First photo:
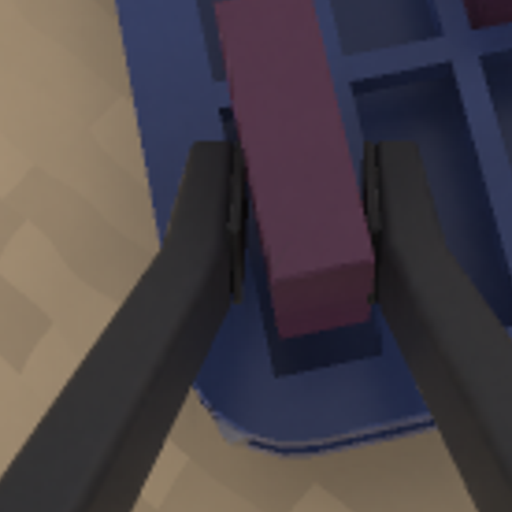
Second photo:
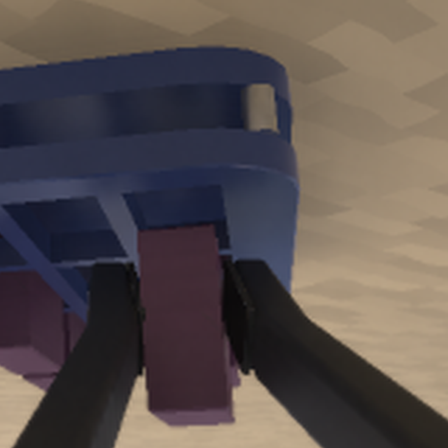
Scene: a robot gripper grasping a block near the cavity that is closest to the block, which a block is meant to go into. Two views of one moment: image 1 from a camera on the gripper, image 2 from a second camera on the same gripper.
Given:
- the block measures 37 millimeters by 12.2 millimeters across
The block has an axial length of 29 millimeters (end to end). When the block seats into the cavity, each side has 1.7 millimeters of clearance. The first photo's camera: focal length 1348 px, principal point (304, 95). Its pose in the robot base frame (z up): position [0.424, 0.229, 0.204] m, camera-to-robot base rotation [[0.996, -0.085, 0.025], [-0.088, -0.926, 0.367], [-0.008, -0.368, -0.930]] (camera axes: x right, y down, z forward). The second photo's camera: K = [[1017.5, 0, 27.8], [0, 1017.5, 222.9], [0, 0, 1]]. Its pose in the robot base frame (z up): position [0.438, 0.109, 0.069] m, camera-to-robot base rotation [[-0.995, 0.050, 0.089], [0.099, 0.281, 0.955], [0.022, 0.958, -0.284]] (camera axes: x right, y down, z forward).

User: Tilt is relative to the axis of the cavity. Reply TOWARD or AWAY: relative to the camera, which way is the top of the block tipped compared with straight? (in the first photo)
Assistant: AWAY

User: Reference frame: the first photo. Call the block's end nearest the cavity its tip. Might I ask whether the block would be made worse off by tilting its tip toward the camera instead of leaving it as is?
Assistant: Yes

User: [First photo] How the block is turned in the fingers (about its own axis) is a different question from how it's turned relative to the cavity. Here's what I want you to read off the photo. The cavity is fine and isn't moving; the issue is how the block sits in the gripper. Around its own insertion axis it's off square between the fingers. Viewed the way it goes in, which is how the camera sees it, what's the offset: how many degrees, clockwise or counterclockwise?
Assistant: 12 degrees counterclockwise

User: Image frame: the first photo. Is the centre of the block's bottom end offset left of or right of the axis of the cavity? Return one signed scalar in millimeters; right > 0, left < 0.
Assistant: 0

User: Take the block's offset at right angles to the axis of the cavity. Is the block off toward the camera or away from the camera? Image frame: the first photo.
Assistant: away from the camera

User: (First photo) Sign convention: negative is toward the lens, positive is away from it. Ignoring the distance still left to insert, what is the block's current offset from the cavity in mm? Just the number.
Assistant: 2
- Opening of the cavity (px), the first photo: (299, 226)
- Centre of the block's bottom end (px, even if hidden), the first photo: (296, 202)
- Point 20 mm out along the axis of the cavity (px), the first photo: (297, 183)
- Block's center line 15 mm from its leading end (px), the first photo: (293, 165)
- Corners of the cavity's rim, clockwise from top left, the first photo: (218, 108), (322, 87), (385, 354), (274, 378)
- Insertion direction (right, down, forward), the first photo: [0.01, 0.37, 0.93]
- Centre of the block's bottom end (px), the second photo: (183, 251)
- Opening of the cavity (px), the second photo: (181, 224)
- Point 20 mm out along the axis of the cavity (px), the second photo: (189, 337)
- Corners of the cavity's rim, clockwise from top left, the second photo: (121, 193), (221, 184), (230, 249), (149, 255)
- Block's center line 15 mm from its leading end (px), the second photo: (189, 336)
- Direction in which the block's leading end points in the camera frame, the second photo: [-0.03, -0.97, 0.26]
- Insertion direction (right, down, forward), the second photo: [-0.02, -0.96, 0.28]
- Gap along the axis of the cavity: 4 mm
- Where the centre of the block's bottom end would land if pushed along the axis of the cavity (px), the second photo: (181, 227)
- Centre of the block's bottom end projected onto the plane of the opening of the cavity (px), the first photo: (296, 212)

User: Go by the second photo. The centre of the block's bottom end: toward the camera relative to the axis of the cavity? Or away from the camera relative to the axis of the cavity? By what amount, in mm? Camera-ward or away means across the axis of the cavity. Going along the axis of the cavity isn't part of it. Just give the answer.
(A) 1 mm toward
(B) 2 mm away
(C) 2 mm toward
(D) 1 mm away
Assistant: B
